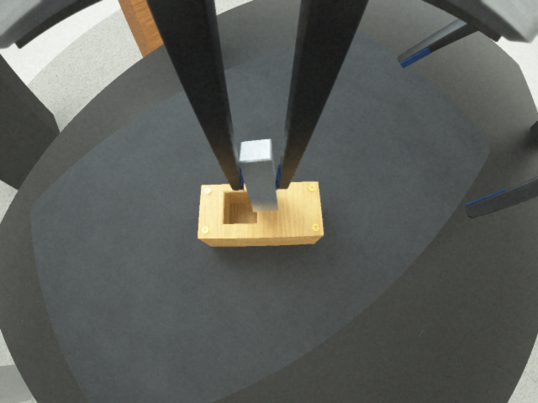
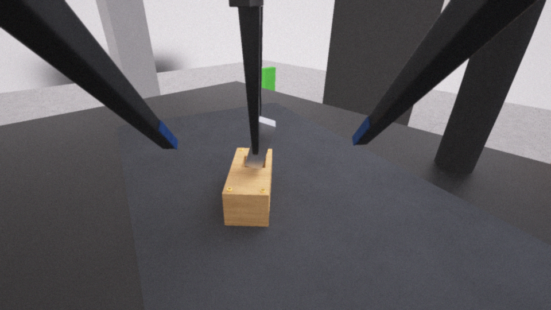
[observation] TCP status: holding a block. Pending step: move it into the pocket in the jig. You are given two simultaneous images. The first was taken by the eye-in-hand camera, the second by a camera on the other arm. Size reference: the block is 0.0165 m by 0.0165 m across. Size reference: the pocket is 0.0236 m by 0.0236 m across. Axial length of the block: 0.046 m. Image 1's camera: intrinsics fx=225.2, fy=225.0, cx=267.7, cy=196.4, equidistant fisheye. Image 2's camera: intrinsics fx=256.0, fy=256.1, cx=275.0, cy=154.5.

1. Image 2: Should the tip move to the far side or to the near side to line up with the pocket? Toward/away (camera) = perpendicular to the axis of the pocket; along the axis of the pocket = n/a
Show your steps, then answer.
Image 2: tip at (253, 164), pocket at (254, 161)
Image 1: tip at (265, 201), pocket at (240, 207)
Let g be the gap along the axis, d the offset away from image 2's camera, and s the offset to the right in image 2
s ≈ -0.6 mm
In image 2 it looks -3.4 mm out along the axis: 0.87 g + 0.5 d = -3.4
In image 1 it looks 17.4 mm across the axis (right is positive): -0.96 d + 0.27 s = 17.4
Solving: g = 6.6 mm, d = -18.3 mm
Answer: far side
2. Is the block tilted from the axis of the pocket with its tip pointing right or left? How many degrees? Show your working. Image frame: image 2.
Tip at (253, 164)
30 mm back along its center line: (262, 136)
If it were straight, that would be at (253, 136)
The difference has a component of 9.2 px right
At about 1.09 px/mm, that's 9.2 / 1.09 = 8.4 mm
Its upper end leans asin(8.4 / 30) = 16° that way, so its tip points left
Answer: left, 16 degrees
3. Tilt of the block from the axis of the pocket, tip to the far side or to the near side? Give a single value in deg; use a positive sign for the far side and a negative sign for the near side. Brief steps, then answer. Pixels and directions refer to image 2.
If it were straight, the block would be seen about 59° from end-on
It's seen about 64° from end-on
Its upper end leans 64 - 59 = 5° to the far side, so its tip points to the near side
Answer: -5
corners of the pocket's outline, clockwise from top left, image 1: (224, 192), (256, 191), (257, 223), (222, 223)
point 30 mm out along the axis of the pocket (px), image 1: (233, 190)
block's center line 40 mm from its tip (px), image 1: (256, 157)
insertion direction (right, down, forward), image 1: [0.01, 0.36, 0.93]
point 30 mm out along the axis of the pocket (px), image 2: (253, 134)
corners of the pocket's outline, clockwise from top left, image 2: (244, 155), (265, 156), (264, 167), (241, 166)
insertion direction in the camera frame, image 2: [-0.03, 0.88, 0.48]
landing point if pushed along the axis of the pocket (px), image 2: (253, 170)
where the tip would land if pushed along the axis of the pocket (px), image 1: (266, 204)
